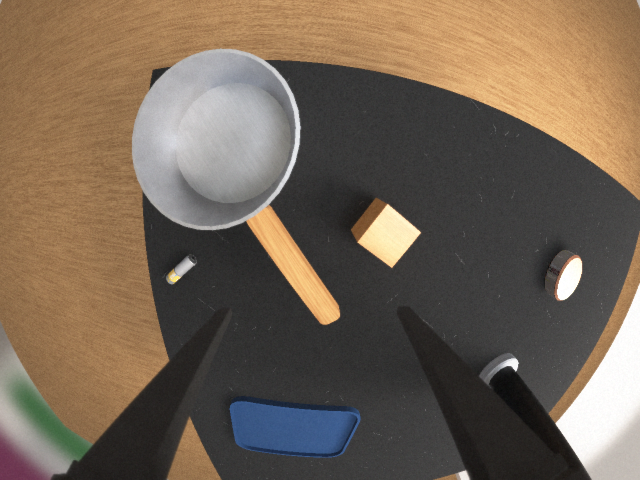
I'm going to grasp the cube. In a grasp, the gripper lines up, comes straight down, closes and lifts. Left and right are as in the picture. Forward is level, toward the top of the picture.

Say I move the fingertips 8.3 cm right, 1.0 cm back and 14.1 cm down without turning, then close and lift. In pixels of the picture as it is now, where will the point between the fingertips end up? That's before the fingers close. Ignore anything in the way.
(396, 239)

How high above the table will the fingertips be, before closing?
3.4 cm

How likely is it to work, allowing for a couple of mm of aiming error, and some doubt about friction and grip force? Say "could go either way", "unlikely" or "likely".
unlikely

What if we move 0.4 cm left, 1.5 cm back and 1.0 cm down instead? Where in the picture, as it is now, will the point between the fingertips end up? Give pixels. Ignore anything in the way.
(306, 326)

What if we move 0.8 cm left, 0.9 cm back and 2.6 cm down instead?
(299, 301)

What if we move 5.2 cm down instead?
(314, 266)

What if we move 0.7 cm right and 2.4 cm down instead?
(328, 288)

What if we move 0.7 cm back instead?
(314, 326)

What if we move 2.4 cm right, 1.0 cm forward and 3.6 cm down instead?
(356, 261)

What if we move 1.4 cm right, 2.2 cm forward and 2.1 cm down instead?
(341, 250)

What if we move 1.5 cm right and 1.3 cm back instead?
(347, 335)
